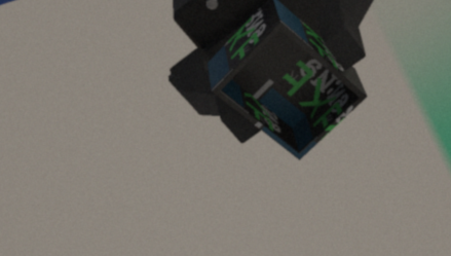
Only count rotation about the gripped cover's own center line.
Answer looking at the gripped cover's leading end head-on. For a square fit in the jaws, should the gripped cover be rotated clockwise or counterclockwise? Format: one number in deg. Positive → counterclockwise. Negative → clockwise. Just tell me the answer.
-10
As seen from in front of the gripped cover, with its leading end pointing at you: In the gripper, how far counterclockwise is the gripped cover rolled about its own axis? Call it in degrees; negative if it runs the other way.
10
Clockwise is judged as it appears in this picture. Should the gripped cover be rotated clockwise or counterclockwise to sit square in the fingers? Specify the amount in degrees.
clockwise, 10°
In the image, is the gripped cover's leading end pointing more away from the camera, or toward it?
toward
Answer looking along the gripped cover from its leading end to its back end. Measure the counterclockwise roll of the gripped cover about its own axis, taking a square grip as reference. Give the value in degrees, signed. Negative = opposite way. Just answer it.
10
